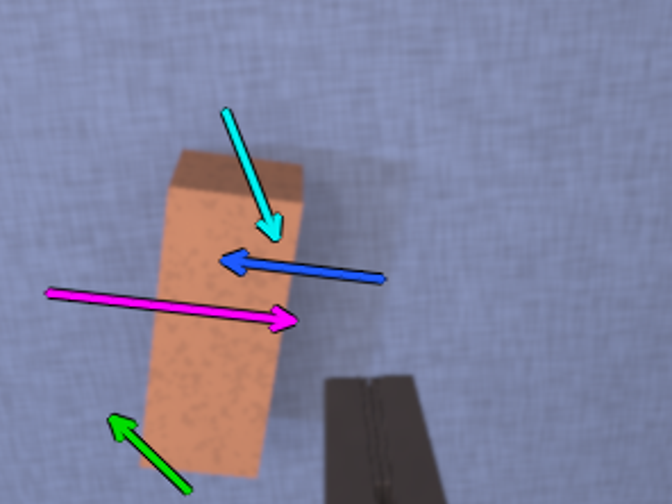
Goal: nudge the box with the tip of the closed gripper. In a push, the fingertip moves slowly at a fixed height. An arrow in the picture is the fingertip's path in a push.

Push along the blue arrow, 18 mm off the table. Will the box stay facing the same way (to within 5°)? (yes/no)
no
